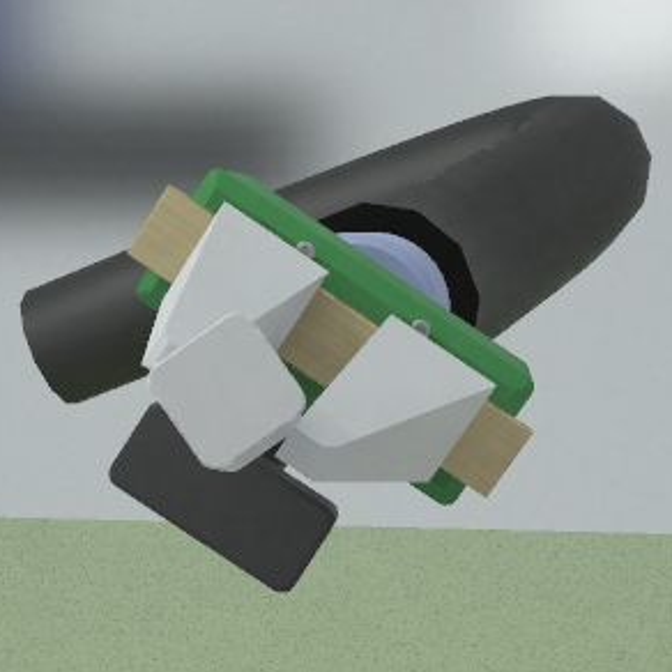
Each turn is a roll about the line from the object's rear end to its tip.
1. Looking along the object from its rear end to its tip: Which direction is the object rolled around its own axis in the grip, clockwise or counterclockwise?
Counterclockwise
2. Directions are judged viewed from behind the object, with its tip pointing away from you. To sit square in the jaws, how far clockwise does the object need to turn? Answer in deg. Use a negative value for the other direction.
21
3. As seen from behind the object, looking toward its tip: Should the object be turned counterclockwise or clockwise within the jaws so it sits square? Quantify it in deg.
21° clockwise
